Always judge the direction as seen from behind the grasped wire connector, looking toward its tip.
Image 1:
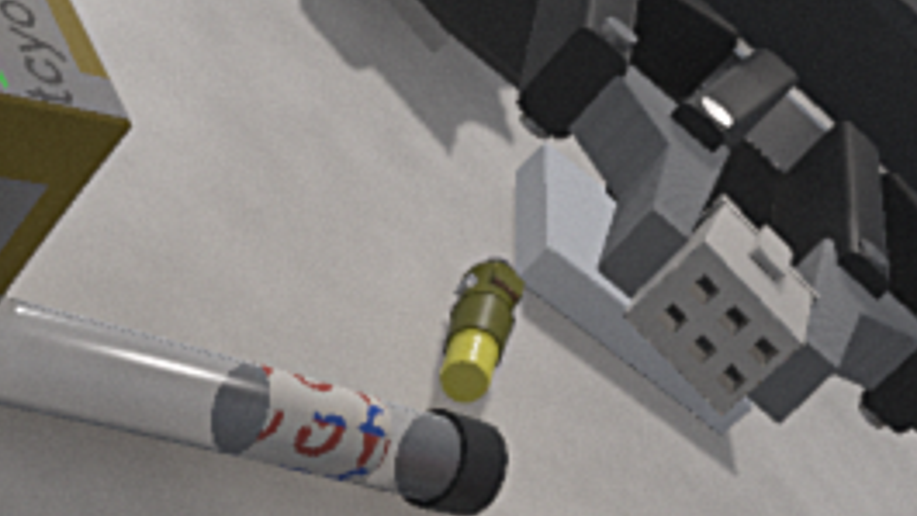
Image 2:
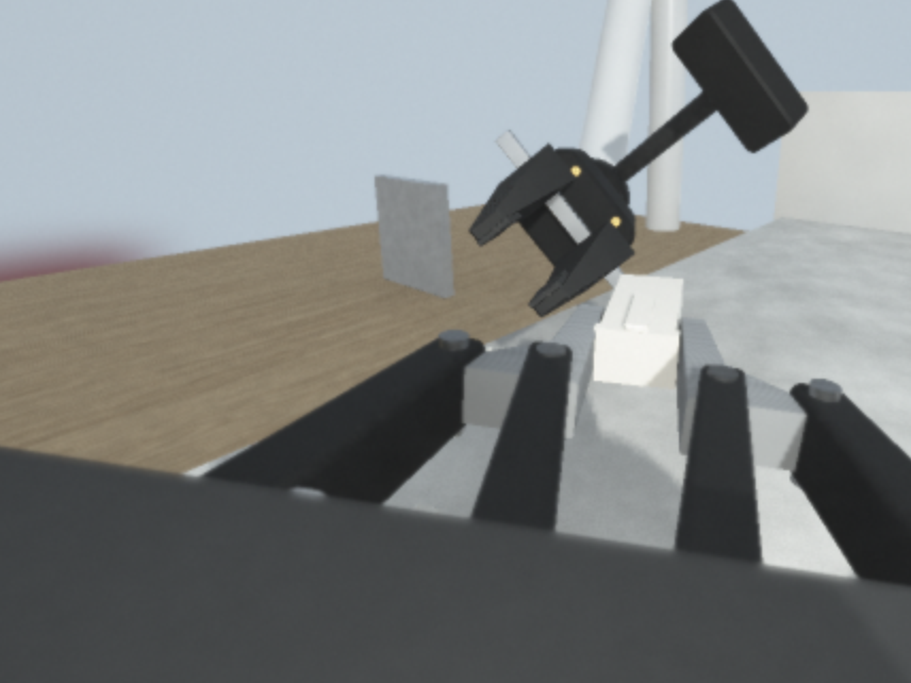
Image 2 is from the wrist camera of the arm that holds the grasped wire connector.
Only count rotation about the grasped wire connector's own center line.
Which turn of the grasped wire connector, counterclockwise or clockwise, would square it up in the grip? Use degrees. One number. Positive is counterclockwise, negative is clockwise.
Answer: -5
